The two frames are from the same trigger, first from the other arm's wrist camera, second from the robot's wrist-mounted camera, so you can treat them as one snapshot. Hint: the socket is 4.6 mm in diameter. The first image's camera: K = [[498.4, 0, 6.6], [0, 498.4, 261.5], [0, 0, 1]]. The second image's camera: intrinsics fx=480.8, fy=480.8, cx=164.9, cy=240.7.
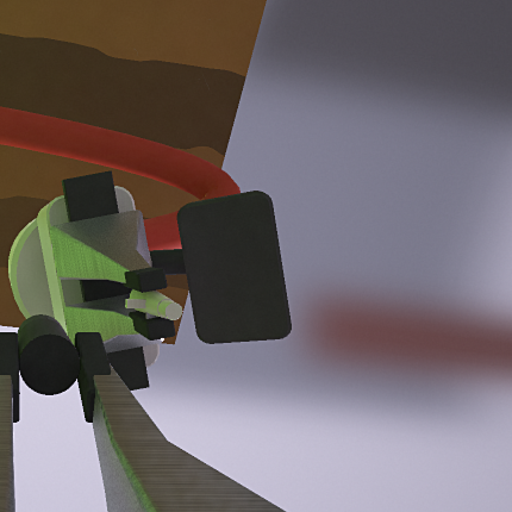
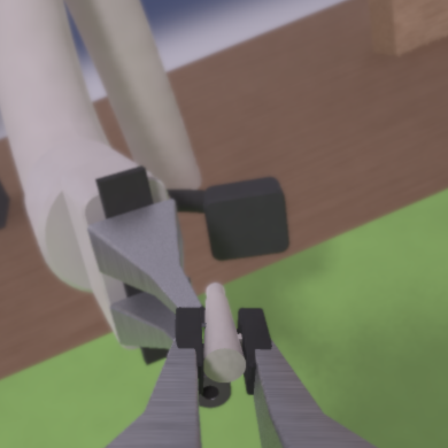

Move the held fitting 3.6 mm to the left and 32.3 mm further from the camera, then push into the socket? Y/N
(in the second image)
Yes. It's already straight, so go ahead.
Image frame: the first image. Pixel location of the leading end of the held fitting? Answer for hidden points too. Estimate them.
[173, 311]
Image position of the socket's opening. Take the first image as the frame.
[40, 338]
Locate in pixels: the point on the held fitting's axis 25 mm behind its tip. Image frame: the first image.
[144, 299]
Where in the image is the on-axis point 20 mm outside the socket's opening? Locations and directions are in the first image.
[35, 324]
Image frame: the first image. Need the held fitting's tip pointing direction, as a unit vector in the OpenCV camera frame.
[0.00, 0.05, -1.00]
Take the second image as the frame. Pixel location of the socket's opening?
[210, 392]
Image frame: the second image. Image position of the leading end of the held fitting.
[215, 290]
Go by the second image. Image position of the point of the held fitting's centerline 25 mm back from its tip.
[223, 358]
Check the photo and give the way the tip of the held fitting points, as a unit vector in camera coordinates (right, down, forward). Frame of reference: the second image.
[0.03, -0.42, 0.91]
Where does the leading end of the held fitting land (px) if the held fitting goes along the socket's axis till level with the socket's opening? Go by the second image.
[214, 286]
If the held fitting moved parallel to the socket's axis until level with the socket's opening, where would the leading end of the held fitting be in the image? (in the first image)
[176, 312]
